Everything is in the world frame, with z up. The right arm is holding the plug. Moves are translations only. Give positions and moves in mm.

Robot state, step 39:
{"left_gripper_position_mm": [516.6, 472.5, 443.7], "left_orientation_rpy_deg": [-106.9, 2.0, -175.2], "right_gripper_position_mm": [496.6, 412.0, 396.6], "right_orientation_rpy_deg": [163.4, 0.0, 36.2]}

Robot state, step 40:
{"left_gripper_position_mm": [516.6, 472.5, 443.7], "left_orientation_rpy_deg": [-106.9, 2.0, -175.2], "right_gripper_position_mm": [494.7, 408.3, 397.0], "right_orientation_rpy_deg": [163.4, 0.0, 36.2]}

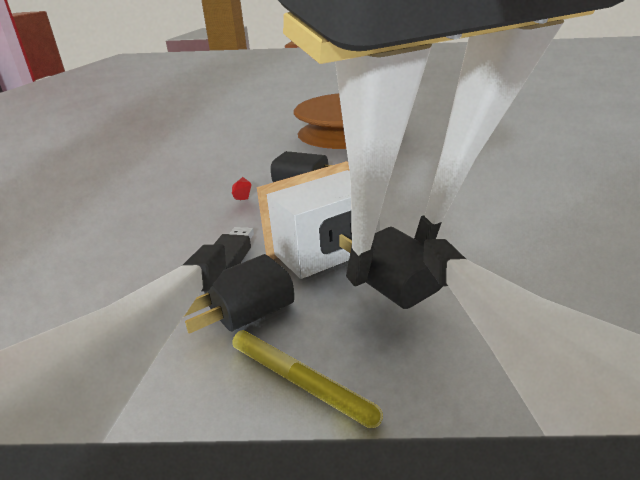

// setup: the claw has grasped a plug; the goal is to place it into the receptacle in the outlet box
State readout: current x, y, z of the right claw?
[494.7, 408.3, 397.0]
